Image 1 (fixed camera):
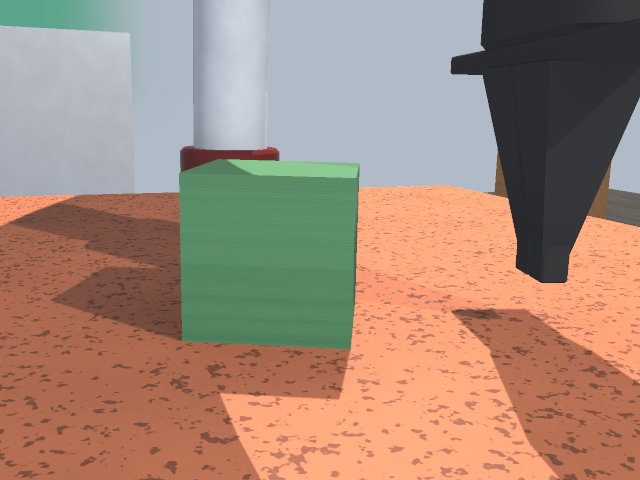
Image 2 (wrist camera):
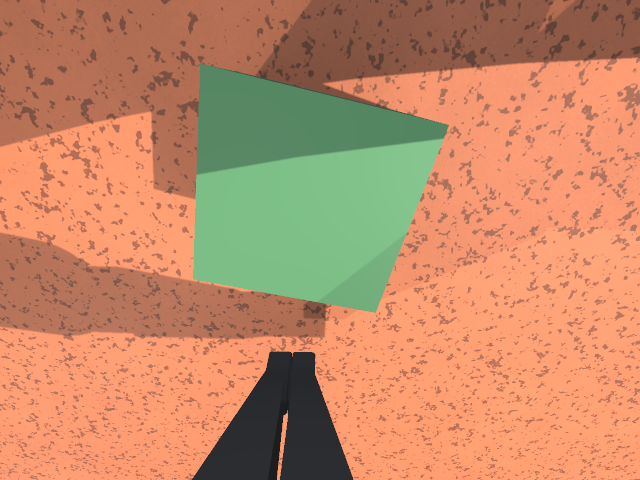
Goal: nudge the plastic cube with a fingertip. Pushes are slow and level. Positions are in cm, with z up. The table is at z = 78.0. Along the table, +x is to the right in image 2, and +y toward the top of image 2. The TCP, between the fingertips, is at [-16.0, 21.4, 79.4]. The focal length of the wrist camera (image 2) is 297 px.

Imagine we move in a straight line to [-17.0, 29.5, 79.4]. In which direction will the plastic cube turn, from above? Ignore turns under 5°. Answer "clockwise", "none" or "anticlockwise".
clockwise

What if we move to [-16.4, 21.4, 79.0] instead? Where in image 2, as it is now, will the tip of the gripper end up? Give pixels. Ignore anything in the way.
[283, 350]

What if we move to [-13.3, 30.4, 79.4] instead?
[379, 119]

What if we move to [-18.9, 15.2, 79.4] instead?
[239, 445]

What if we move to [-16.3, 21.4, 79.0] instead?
[286, 350]

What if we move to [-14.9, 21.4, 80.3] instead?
[318, 376]

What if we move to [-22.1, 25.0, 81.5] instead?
[68, 324]
